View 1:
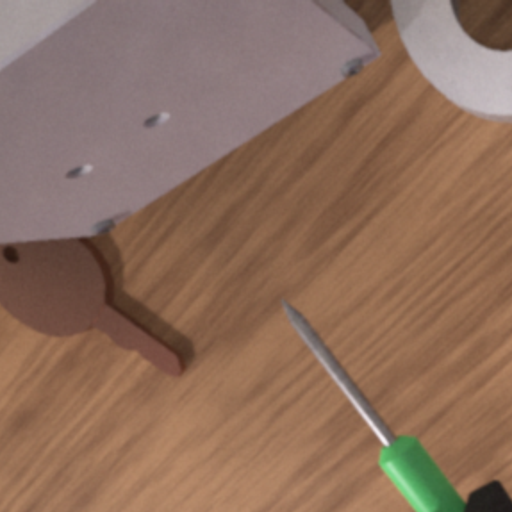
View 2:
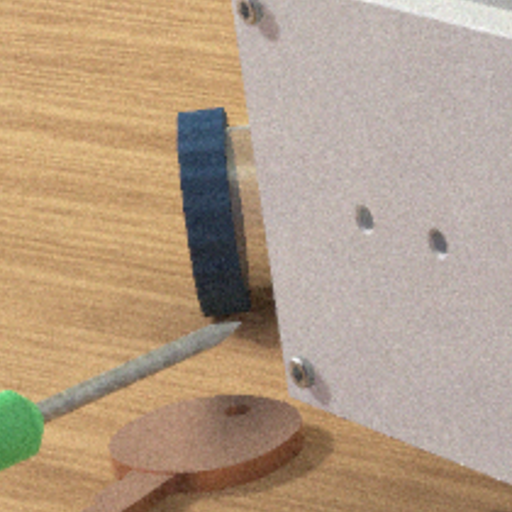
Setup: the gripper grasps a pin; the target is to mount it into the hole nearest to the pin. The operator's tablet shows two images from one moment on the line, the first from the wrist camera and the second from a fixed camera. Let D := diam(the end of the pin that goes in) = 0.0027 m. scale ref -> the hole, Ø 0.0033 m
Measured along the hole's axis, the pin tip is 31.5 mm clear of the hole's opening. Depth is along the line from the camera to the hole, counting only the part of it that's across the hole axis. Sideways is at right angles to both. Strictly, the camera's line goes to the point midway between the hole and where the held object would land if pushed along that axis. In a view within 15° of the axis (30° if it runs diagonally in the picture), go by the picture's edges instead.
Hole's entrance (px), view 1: x=156, y=120
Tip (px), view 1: x=281, y=299
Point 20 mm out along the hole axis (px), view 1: x=237, y=238
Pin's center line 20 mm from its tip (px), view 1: x=353, y=393
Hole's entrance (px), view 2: x=437, y=243
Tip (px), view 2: x=240, y=323
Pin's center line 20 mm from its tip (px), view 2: x=110, y=381
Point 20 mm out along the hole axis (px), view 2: x=313, y=290
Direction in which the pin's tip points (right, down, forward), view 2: [0.69, -0.33, 0.64]
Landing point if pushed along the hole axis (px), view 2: x=439, y=247
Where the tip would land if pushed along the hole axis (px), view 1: x=160, y=119
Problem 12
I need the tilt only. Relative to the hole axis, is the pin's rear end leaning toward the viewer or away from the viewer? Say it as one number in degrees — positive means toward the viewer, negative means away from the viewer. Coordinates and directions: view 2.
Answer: 2
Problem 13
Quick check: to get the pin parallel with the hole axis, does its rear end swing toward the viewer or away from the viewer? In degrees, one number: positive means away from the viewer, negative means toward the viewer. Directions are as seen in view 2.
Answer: 2
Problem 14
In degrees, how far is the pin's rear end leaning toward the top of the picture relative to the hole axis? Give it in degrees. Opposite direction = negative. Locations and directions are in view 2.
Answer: -3
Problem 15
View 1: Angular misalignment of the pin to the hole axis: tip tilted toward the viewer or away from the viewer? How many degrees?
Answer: 0°
